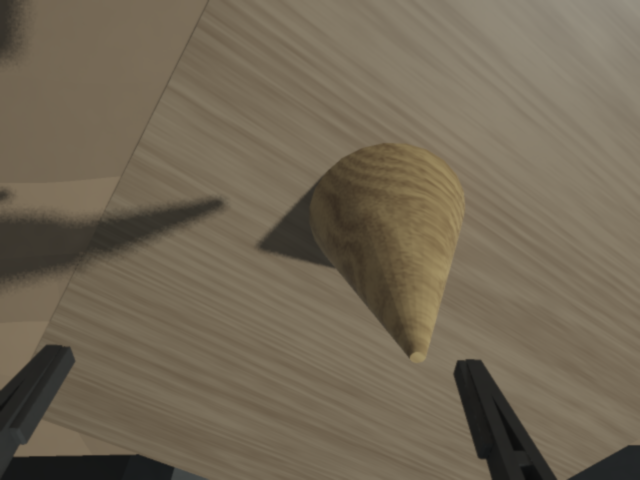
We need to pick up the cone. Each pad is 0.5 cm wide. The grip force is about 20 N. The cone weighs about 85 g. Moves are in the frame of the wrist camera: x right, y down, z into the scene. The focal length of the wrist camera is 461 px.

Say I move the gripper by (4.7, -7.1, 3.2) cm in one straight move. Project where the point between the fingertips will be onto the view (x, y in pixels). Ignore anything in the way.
(435, 96)

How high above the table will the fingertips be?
5.3 cm

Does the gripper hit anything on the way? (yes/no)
no
